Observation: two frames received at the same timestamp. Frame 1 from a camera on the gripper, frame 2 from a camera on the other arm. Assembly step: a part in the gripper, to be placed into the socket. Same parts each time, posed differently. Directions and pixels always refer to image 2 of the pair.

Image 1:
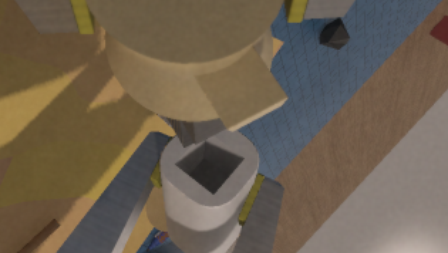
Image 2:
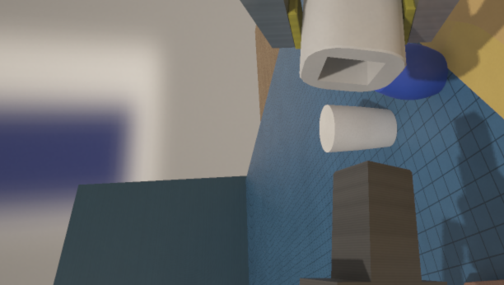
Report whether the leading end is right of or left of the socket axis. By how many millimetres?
right, 4.7 mm

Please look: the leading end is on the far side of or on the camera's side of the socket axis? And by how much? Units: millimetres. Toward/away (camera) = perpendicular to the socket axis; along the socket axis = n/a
camera's side, 0.1 mm

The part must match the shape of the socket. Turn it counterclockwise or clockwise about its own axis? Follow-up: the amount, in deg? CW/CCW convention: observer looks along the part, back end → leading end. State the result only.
counterclockwise, 22 degrees
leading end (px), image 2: (371, 170)
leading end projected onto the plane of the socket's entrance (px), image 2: (368, 71)

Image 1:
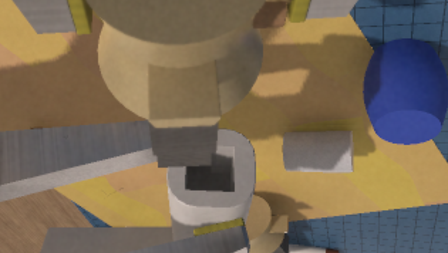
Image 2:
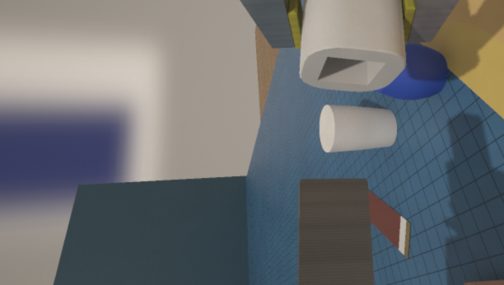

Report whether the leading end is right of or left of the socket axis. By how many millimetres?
left, 4.0 mm

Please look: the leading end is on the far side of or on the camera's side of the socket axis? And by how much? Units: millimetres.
camera's side, 8.0 mm

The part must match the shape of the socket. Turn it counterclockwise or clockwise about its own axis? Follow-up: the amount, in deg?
clockwise, 5 degrees
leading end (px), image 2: (330, 181)
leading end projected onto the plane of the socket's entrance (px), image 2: (332, 57)
